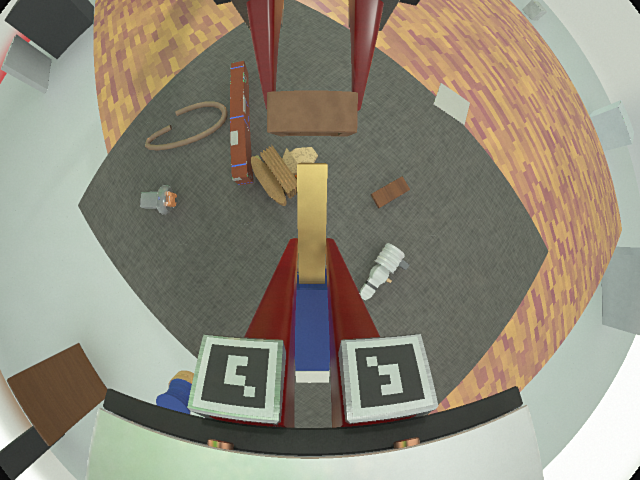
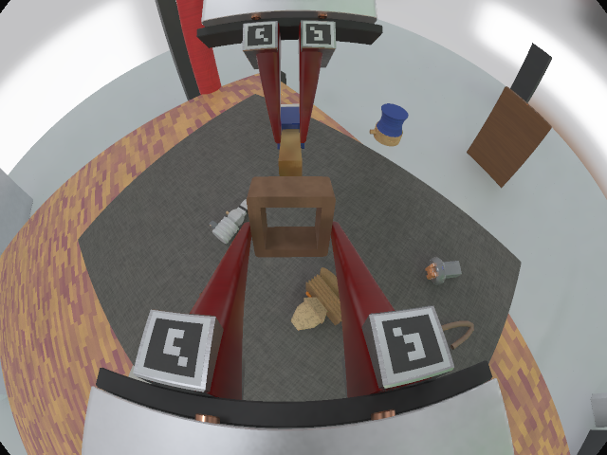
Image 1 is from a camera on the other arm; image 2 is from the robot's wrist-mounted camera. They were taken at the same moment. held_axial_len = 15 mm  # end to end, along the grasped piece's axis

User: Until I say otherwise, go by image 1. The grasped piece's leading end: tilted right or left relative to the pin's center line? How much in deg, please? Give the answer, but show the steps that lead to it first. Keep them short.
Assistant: Leading end at (312, 134)
10 mm back along its center line: (313, 110)
If it were straight, that would be at (313, 110)
The difference has a component of 0.0 px right
At about 2.48 px/mm, that's 0.0 / 2.48 = 0.0 mm
Its rear end leans asin(0.0 / 10) = 0° that way
=> 0 degrees

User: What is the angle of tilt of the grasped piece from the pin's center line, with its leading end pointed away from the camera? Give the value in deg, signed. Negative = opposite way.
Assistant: 0

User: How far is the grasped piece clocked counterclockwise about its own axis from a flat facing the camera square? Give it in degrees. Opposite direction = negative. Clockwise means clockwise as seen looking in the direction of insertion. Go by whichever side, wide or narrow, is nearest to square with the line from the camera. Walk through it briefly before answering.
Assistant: Across its leading end, its midline runs from (274, 134) to (351, 135)
Square to the camera, that would run from (273, 134) to (351, 135)
So it's rolled about 1° clockwise
=> -1

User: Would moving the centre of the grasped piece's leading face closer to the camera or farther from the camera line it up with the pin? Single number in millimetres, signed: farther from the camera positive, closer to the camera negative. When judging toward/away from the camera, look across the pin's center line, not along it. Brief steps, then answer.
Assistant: Image 1: leading end at (312, 134), pin at (312, 163)
Image 2: leading end at (291, 207), pin at (290, 171)
Let g be the gap along the axis, d the offset away from image 1's camera, and s the offset to the right in image 1
s ≈ 0.0 mm
In image 1 it looks 12.4 mm out along the axis: 1.0 g + 0.06 d = 12.4
In image 2 it looks 16.1 mm out along the axis: 0.47 g + 0.88 d + 0.03 s = 16.1
Solving: g = 11.7 mm, d = 12.1 mm
=> -12.1
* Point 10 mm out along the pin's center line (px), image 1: (312, 136)
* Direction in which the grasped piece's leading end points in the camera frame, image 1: [-0.01, 0.93, 0.37]
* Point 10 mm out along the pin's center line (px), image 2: (290, 182)
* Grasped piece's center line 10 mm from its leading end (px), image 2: (291, 222)
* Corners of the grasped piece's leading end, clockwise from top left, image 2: (251, 176), (330, 176), (323, 233), (258, 234)
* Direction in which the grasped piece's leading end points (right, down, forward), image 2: [-0.04, -0.67, 0.74]
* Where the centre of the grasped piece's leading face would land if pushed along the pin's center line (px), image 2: (291, 193)
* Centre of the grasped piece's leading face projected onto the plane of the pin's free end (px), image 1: (312, 161)

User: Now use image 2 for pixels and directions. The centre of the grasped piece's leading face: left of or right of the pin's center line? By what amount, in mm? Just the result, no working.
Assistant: 0.3 mm right
